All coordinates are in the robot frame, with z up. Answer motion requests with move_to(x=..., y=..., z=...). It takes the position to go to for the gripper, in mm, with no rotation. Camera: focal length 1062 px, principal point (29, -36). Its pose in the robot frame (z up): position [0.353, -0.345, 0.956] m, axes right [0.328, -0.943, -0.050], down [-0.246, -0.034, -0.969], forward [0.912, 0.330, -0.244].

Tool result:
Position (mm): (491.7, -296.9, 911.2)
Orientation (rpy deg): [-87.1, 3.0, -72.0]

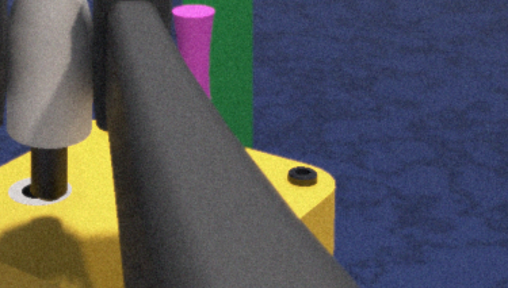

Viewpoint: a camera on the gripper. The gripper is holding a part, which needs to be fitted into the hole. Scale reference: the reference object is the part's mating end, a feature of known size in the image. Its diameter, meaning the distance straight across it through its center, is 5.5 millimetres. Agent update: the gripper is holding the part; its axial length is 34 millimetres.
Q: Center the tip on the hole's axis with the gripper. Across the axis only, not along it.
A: move_to(x=499.6, y=-292.7, z=911.2)

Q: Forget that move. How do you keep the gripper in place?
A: move_to(x=491.7, y=-296.9, z=911.2)

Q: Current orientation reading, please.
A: [-87.1, 3.0, -72.0]
